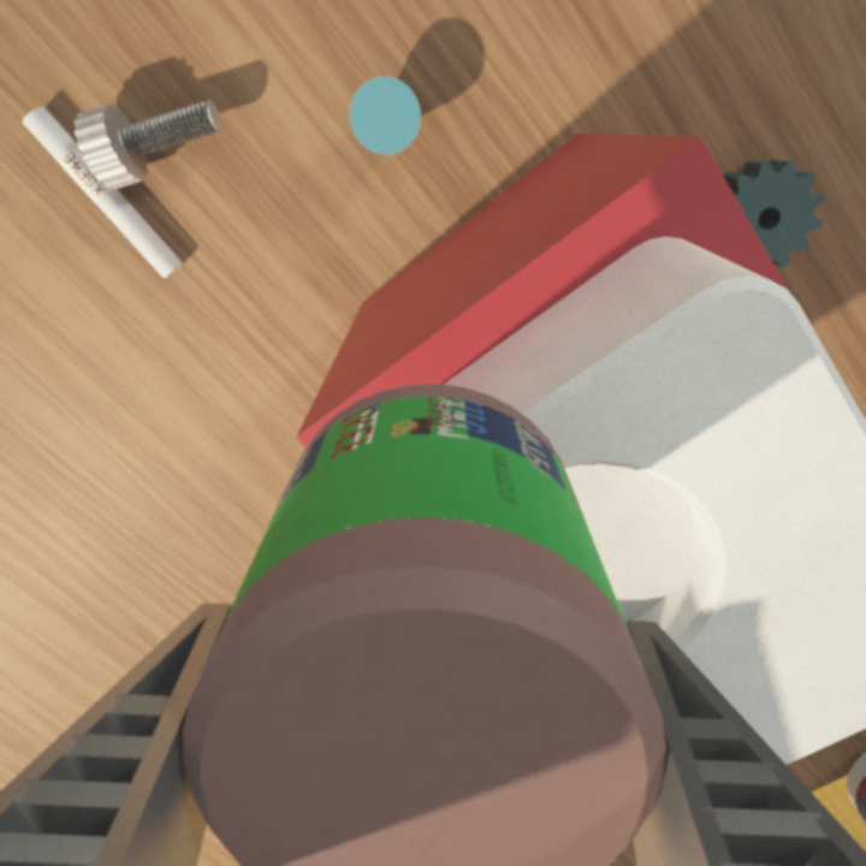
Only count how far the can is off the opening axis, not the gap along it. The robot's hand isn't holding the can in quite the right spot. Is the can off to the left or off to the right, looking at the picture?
It's off to the left.

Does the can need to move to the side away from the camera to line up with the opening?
Yes

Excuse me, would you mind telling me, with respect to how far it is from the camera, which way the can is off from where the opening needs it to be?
Too near the camera

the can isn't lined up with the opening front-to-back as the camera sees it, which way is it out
forward, toward the camera
